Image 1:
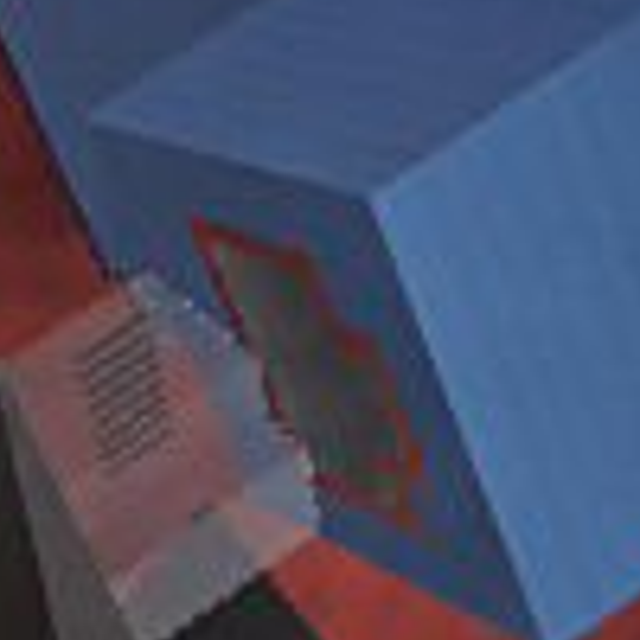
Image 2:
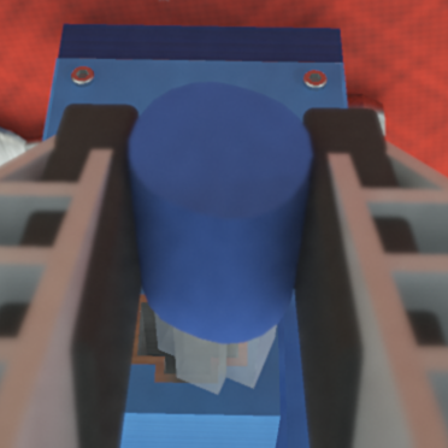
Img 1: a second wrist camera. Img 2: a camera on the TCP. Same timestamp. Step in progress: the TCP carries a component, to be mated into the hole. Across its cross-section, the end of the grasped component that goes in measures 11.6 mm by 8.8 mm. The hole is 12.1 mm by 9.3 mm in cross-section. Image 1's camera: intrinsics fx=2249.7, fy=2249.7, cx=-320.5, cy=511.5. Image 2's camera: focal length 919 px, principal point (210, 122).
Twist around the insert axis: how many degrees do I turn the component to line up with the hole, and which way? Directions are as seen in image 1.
22°, counterclockwise
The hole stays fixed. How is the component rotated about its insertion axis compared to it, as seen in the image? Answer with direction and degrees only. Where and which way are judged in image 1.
clockwise 22 degrees
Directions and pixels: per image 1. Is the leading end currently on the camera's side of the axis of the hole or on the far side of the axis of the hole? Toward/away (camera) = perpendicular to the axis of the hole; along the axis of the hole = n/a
Camera's side
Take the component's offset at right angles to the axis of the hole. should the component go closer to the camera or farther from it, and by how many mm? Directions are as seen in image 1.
farther from the camera, 5.7 mm
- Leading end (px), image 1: (222, 410)
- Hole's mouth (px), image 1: (303, 373)
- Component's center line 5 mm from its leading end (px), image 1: (120, 480)
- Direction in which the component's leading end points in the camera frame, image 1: [0.83, -0.55, 0.12]
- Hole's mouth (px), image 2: (188, 329)
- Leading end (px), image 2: (216, 344)
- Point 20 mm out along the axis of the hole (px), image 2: (185, 244)
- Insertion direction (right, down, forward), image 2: [0.00, 0.62, 0.78]
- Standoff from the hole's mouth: 5.8 mm
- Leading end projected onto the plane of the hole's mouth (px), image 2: (216, 365)
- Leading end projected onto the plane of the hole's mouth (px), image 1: (339, 330)
